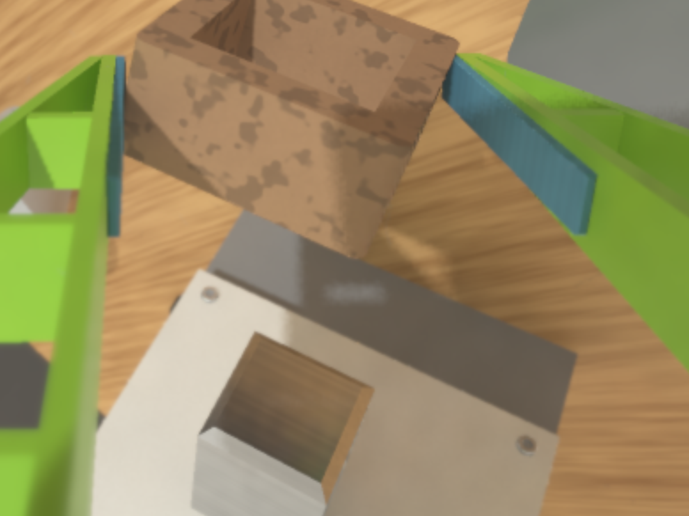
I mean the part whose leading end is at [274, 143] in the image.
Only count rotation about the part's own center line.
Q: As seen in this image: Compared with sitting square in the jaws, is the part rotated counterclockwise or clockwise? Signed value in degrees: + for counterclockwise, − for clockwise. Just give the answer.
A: -27.0
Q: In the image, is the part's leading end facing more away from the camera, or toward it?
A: Away
